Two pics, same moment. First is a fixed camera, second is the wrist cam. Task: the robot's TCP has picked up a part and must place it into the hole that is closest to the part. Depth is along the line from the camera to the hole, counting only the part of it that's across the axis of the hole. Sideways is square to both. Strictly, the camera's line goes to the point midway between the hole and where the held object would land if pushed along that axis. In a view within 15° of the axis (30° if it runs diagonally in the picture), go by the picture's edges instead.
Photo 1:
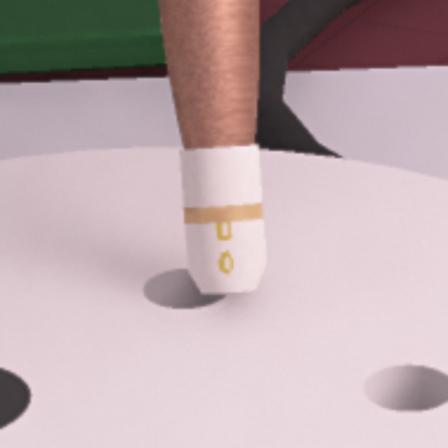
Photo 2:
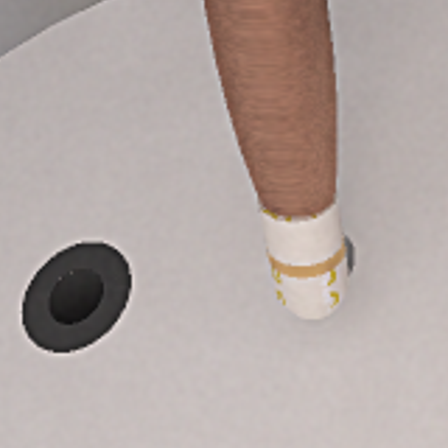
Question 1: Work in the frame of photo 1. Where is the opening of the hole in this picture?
(186, 288)

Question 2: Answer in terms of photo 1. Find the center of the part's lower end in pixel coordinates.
(228, 291)

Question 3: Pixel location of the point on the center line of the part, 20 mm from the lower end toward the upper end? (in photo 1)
(212, 52)

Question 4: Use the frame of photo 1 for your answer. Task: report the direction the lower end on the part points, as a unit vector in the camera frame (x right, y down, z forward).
[0.06, 1.00, 0.04]

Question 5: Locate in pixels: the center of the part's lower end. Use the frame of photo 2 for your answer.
(314, 301)

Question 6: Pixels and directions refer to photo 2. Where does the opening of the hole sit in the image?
(317, 264)

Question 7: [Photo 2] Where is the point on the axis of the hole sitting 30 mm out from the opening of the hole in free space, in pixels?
(143, 71)

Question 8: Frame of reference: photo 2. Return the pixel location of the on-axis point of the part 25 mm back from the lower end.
(276, 64)

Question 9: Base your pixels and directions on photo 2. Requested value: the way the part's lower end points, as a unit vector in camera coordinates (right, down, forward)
[0.00, 0.67, 0.74]

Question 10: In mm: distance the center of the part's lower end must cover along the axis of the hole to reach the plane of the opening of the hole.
1.0 mm

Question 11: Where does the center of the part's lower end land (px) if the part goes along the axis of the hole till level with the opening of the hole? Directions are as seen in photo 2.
(319, 307)

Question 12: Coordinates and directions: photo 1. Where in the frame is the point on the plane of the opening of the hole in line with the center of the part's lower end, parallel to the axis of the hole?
(229, 302)

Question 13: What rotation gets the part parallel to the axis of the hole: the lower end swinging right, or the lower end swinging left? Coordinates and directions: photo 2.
right

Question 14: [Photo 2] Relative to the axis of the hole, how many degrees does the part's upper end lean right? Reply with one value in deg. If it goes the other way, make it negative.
24.4

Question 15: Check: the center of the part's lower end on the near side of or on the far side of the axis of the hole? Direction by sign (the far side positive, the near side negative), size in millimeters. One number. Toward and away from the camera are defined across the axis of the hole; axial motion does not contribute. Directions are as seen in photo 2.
-3.8

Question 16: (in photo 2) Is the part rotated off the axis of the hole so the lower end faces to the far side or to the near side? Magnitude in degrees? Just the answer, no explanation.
near side, 4.2 deg

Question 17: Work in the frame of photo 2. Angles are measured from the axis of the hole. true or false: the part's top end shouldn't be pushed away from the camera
true
